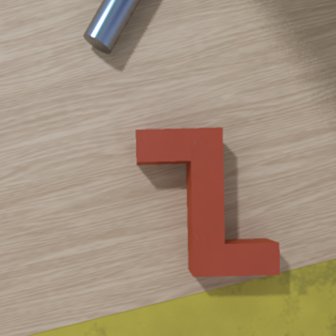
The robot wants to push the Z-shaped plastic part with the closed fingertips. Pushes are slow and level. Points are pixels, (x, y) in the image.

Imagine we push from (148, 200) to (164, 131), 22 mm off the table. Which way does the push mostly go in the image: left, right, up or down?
up

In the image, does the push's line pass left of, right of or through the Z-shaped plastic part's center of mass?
Left of it

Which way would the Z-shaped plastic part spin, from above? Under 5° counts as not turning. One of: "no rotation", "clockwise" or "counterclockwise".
clockwise
